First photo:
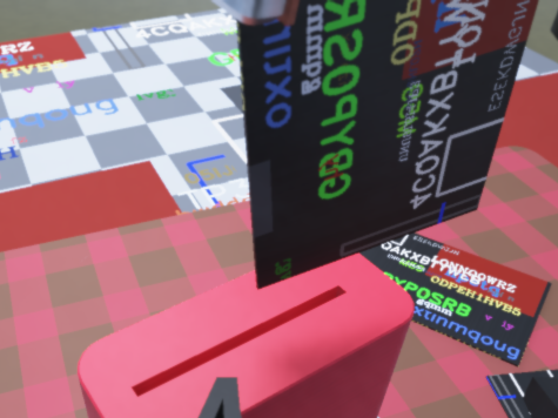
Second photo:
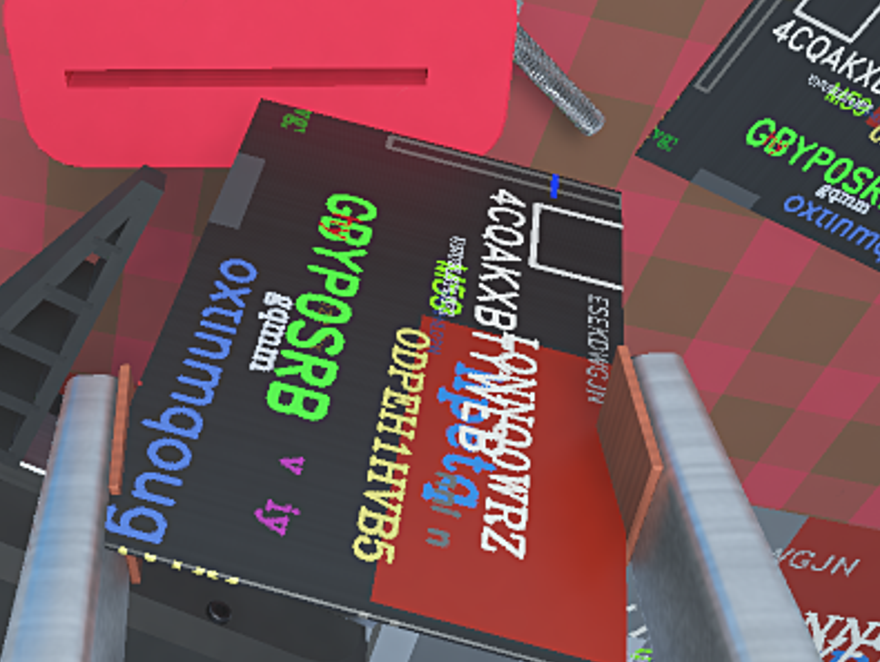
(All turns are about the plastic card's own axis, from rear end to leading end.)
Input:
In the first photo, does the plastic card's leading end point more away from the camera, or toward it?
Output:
Away
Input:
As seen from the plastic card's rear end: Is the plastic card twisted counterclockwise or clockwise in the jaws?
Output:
Clockwise
